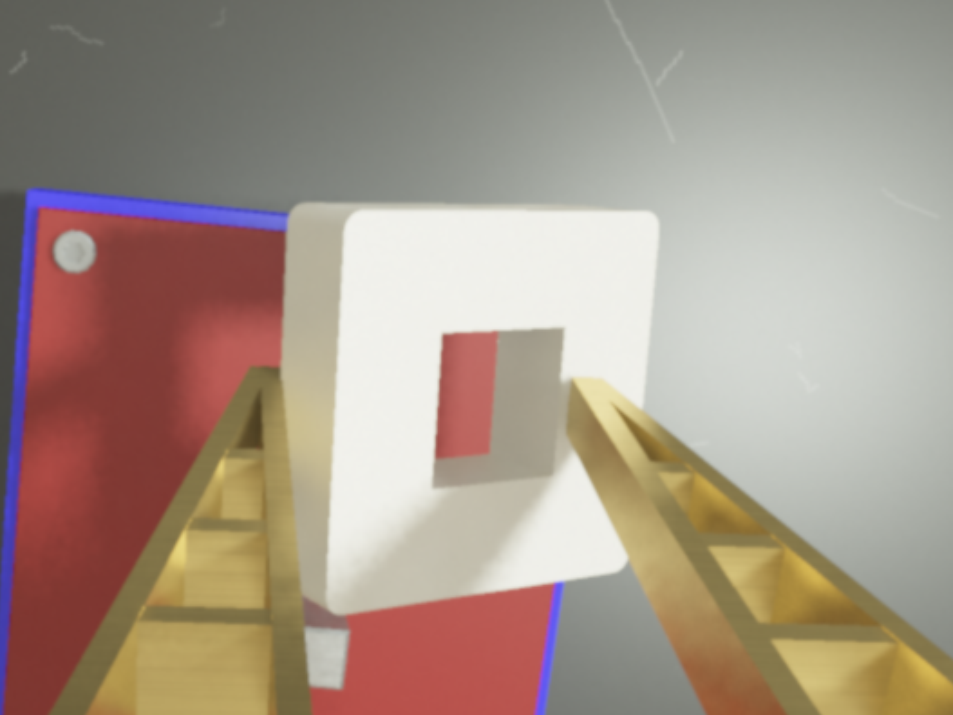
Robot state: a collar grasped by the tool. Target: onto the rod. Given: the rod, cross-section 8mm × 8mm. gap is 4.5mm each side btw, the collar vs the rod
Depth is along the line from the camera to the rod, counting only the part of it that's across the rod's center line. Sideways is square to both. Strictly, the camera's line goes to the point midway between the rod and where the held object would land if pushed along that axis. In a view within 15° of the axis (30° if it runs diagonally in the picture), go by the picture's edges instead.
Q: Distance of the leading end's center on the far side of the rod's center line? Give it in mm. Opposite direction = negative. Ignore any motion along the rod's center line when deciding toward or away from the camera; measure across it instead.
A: -30
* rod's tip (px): (315, 659)
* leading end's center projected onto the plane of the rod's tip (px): (424, 373)

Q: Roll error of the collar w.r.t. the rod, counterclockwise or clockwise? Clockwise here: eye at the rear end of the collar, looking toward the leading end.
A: counterclockwise

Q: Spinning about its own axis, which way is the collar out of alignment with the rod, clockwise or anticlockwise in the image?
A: It's out anticlockwise.
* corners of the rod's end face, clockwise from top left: (290, 630), (345, 635), (339, 687), (285, 682)
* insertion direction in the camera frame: [-0.02, -0.20, 0.98]

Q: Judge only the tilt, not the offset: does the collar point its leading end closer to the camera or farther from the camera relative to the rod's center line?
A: closer

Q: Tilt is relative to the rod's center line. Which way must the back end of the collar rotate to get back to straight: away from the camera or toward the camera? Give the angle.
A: Toward the camera, 12°
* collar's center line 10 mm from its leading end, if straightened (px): (449, 404)

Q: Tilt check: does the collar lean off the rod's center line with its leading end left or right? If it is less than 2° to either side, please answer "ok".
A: left

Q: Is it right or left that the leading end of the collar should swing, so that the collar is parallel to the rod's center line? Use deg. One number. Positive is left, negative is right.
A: -26
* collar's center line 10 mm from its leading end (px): (490, 404)
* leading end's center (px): (436, 388)
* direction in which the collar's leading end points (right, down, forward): [-0.49, -0.19, 0.85]
